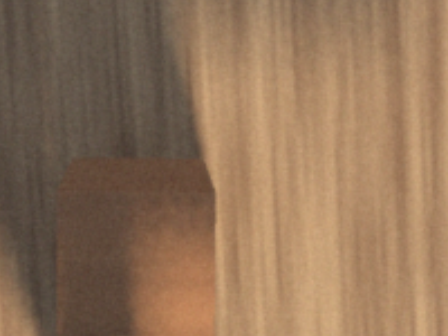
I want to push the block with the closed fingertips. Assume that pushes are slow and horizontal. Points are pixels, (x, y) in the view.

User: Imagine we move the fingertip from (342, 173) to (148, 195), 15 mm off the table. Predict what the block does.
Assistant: It slides, and turns counterclockwise by about 30° (seen from above).
